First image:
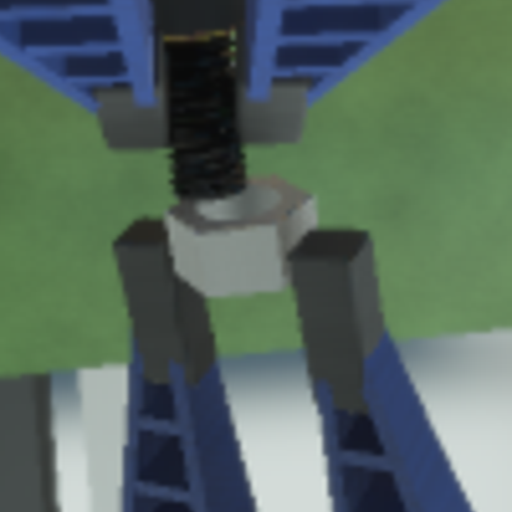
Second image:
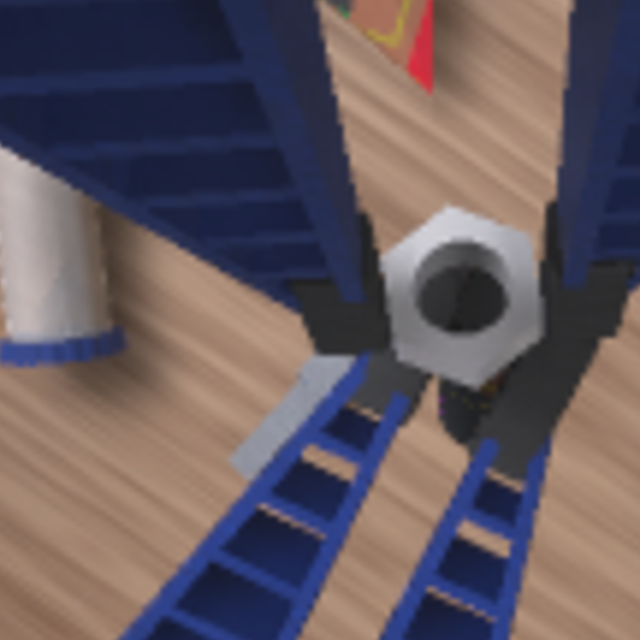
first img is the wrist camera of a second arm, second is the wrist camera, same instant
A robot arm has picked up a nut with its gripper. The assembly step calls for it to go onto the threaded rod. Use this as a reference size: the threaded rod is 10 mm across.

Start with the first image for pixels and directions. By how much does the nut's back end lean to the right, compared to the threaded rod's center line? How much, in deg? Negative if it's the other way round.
3.0
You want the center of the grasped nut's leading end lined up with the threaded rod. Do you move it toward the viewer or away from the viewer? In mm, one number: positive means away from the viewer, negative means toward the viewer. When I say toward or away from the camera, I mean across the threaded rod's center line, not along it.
2.8
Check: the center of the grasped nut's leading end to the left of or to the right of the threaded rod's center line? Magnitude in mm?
3.4 mm right
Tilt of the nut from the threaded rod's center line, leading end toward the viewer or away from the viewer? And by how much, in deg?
4.5 degrees toward
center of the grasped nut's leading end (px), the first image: (238, 202)
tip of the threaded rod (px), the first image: (210, 190)
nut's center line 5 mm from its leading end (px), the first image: (244, 238)
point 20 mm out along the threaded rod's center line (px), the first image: (224, 337)
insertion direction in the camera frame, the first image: [-0.10, -0.96, -0.27]
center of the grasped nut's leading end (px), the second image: (462, 309)
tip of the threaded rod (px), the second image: (500, 302)
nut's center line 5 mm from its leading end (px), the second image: (462, 296)
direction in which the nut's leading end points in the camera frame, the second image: [0.01, 0.22, 0.97]
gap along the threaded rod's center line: 1.0 mm
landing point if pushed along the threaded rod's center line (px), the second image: (462, 311)
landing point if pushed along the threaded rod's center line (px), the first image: (237, 194)
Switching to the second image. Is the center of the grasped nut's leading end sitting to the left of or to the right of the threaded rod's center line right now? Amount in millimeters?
4.2 mm left
